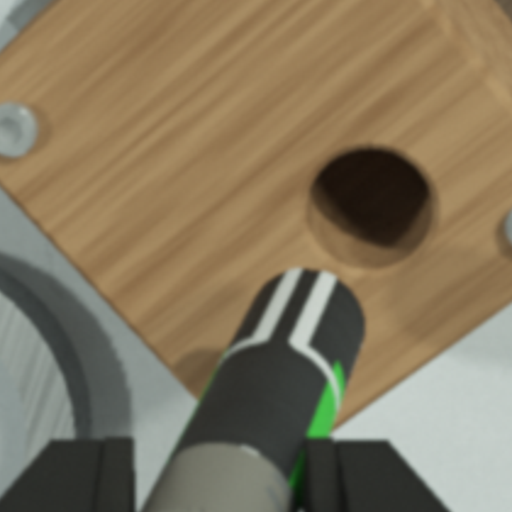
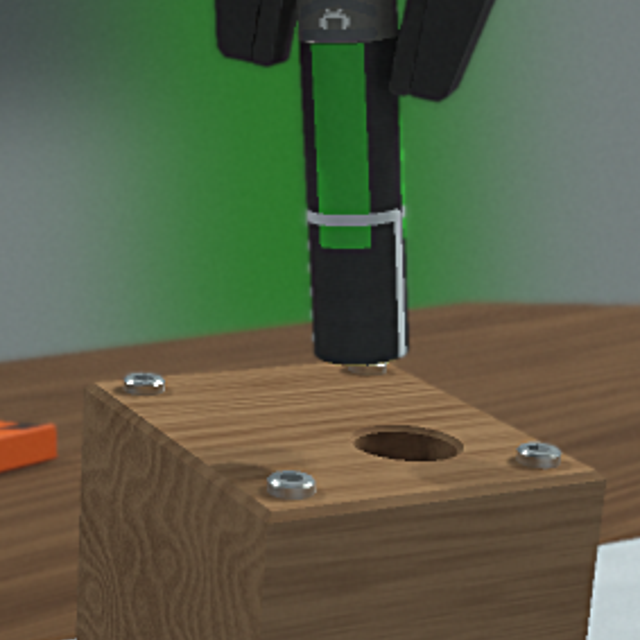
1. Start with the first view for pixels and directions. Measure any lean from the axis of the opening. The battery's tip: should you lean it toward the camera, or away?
away
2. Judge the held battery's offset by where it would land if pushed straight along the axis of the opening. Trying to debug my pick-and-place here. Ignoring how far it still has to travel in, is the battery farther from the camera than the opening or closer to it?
Farther
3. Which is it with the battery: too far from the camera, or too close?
Too far from the camera, 7 mm.
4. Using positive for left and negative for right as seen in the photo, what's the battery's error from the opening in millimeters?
+4 mm
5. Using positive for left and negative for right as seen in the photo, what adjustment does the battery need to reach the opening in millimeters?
-4 mm
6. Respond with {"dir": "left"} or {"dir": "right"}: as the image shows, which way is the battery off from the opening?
{"dir": "left"}
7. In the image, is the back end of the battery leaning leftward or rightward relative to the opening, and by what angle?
Leftward, 6°
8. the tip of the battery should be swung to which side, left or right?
left
